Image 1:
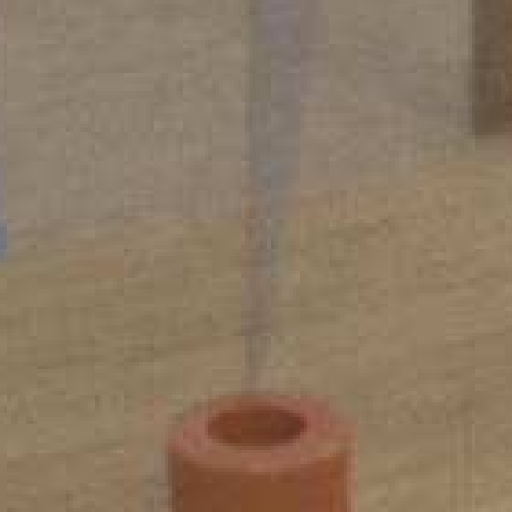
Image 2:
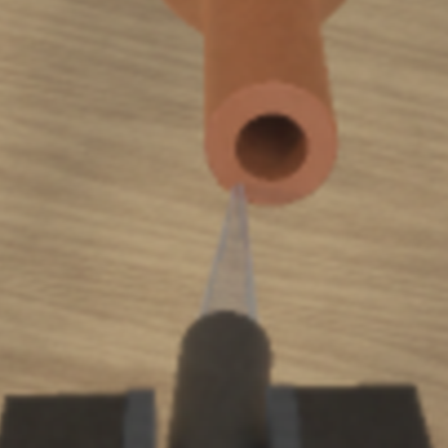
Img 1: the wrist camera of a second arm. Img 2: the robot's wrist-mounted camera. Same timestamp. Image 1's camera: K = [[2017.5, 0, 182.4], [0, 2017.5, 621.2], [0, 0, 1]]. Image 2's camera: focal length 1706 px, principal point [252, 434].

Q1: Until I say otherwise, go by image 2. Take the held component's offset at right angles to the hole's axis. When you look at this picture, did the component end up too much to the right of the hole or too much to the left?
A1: left
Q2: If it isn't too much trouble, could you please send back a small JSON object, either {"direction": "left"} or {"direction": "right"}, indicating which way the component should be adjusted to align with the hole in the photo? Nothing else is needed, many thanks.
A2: {"direction": "right"}
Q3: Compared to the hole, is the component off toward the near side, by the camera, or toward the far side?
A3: Toward the far side, 5 mm.
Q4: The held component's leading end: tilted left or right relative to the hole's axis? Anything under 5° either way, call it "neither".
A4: neither
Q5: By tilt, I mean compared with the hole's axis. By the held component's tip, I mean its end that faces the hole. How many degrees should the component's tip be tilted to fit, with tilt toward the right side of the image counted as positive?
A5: -2°
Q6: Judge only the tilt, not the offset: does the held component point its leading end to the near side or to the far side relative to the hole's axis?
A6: Far side
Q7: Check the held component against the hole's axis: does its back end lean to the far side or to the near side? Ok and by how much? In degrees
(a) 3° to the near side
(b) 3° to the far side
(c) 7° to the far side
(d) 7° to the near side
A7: d
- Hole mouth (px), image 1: [257, 426]
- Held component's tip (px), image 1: [250, 392]
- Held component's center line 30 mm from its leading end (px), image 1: [280, 32]
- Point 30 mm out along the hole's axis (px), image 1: [242, 49]
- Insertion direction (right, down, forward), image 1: [0.05, 0.86, 0.51]
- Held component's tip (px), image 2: [238, 189]
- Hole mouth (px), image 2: [271, 147]
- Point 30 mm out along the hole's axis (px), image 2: [281, 277]
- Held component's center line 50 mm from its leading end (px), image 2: [223, 378]
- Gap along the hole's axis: 0 mm
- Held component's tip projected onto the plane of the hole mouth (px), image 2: [238, 188]
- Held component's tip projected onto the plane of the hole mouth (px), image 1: [250, 394]
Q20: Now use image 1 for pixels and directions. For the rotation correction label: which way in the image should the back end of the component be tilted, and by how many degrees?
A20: Left, 6°
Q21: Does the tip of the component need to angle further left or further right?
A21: Further right
